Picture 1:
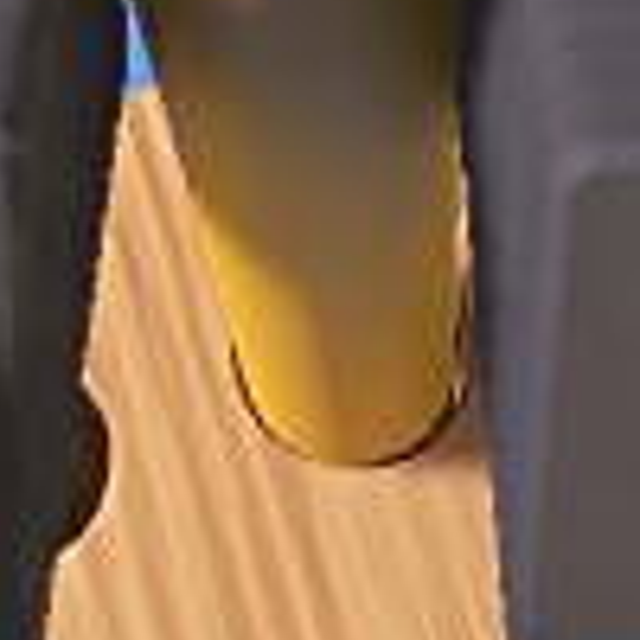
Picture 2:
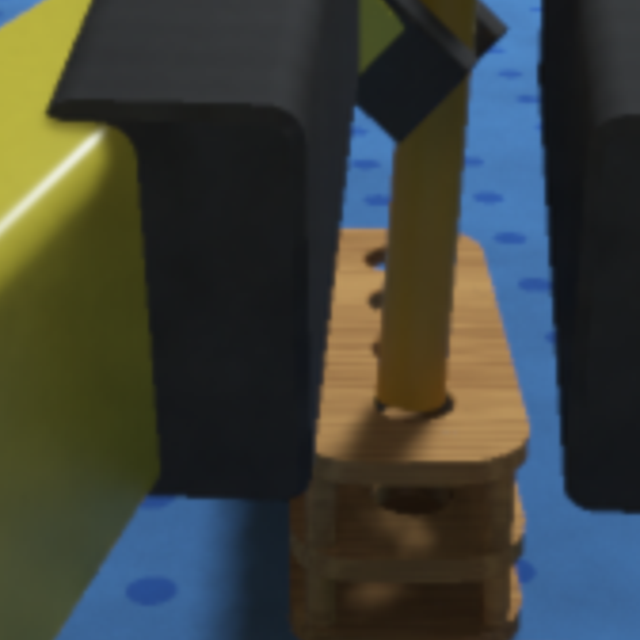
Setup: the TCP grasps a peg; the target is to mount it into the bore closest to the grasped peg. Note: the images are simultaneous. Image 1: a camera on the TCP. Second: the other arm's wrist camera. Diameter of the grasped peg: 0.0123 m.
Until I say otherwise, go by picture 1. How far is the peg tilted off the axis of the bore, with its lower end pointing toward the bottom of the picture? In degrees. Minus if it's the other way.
2
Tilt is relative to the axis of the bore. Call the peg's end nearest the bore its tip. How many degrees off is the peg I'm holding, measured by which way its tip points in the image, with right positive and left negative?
4°
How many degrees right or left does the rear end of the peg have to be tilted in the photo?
4° right.
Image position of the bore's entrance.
x=353, y=346
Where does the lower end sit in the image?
x=349, y=360
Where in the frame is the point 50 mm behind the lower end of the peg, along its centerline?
x=308, y=52
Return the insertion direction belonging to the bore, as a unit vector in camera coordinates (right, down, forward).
[0.02, 0.35, 0.94]
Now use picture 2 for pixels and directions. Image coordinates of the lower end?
x=410, y=396
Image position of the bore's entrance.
x=415, y=401
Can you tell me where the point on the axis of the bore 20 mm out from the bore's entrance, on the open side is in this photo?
x=418, y=295
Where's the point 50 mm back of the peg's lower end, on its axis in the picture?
x=431, y=121
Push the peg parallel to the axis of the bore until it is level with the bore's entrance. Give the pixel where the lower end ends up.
x=410, y=399
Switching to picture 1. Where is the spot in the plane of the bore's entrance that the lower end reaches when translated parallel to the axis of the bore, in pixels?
x=349, y=362
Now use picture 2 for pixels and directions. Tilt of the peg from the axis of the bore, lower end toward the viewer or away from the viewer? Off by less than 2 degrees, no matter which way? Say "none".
toward
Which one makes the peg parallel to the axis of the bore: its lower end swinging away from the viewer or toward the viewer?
away
